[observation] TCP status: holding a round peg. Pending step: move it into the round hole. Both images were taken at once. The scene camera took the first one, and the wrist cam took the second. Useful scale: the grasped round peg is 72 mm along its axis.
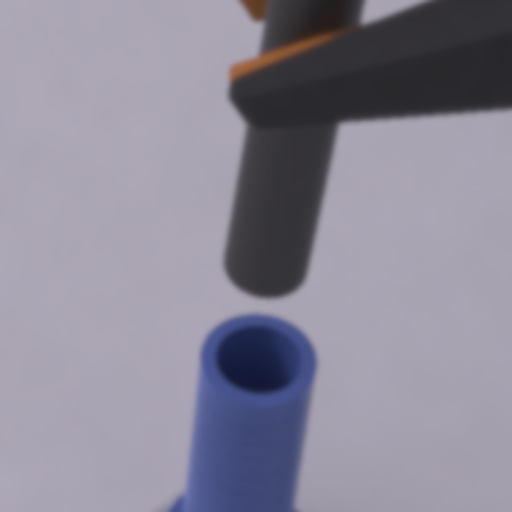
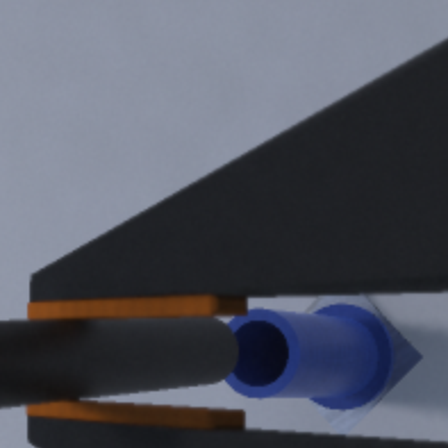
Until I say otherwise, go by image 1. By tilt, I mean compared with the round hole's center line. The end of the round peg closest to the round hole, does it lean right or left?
It leans left.

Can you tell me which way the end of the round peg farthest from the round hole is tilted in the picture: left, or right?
Right

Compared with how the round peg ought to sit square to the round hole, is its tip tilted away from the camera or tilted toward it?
Away from the camera
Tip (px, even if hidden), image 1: (264, 269)
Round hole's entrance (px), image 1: (258, 359)
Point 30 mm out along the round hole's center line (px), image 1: (285, 164)
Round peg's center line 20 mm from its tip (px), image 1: (289, 141)
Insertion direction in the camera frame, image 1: [-0.03, 0.63, 0.78]
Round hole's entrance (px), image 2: (257, 353)
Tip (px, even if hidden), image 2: (209, 350)
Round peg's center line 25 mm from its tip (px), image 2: (123, 356)
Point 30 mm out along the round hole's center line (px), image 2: (157, 349)
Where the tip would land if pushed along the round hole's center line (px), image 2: (253, 352)
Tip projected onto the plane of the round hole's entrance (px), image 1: (253, 357)
